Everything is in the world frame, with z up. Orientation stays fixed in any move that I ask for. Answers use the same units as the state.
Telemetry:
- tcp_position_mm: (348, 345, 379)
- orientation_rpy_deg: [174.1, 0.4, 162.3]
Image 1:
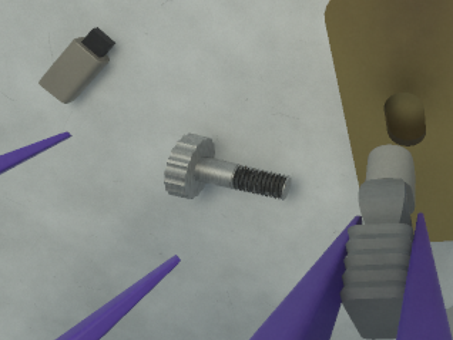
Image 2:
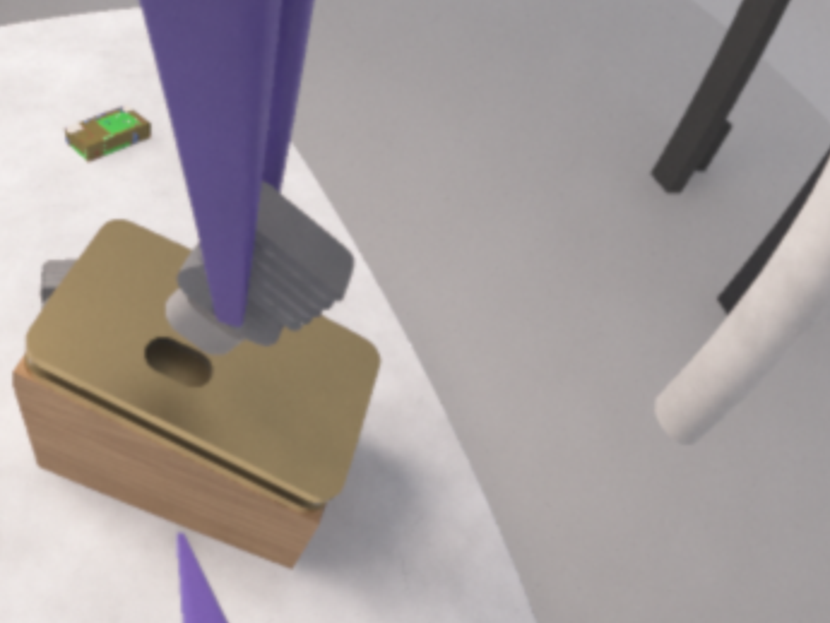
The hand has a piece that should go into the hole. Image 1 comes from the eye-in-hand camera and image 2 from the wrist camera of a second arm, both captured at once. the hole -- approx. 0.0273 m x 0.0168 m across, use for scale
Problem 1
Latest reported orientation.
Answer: [174.1, 0.4, 162.3]
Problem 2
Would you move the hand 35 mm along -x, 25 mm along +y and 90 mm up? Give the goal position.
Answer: (313, 370, 469)
